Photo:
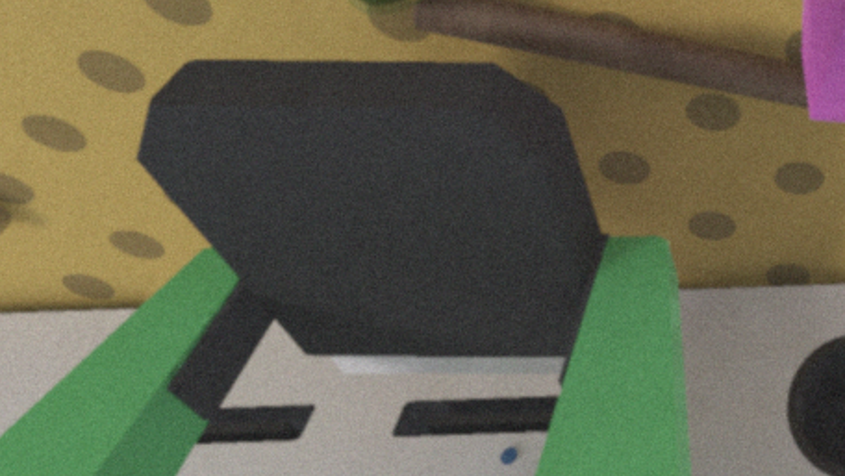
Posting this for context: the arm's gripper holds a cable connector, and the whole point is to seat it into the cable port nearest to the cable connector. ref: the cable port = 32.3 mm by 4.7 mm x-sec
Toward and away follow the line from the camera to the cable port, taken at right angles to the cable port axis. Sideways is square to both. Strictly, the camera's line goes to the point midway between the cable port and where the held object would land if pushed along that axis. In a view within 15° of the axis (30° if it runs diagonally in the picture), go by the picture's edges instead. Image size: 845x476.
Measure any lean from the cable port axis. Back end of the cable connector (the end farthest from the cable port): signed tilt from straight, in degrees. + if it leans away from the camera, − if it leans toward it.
-2°
